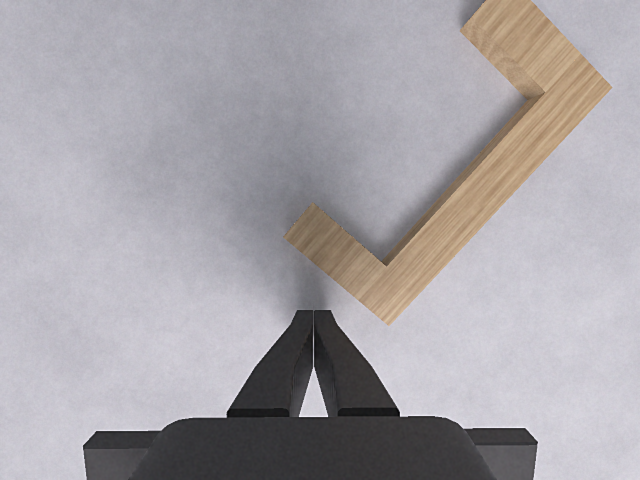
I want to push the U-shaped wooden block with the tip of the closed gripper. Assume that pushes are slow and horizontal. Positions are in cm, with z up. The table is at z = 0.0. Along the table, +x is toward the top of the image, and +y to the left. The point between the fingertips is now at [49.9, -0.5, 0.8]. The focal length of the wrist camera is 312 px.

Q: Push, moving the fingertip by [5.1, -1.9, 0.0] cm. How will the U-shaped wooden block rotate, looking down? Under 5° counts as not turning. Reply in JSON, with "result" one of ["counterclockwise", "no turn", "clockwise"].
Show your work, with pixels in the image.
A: The push goes from [313, 330] to [351, 236].
In the image, it goes mostly up.
The center of mass is at [453, 179].
The push's line passes left of the center of mass.
Pushing up, left of the center of mass, turns it clockwise.
Answer: {"result": "clockwise"}
